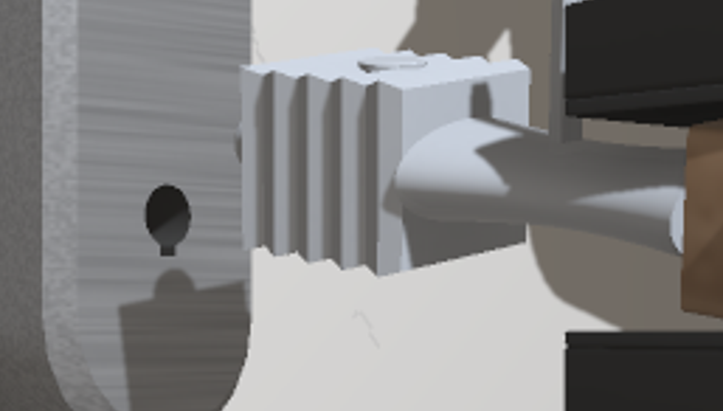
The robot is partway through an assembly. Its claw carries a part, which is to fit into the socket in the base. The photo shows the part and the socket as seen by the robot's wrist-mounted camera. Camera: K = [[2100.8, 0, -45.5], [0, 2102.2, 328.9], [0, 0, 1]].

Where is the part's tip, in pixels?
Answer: (255, 139)
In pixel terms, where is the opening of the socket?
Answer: (168, 215)
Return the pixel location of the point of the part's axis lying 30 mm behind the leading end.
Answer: (641, 192)
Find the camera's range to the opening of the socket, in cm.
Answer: 15.2 cm
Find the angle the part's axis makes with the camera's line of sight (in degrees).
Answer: 45 degrees
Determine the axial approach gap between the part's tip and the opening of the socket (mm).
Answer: 12 mm
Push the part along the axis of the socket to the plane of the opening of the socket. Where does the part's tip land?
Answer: (135, 152)
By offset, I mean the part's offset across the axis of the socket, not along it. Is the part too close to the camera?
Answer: Yes.
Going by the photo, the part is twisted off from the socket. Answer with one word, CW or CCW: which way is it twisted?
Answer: CCW
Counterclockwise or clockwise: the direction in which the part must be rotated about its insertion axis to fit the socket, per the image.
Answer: clockwise
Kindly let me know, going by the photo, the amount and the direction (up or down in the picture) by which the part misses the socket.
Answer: Up, 5 mm
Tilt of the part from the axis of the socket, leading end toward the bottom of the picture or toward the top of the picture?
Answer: Up
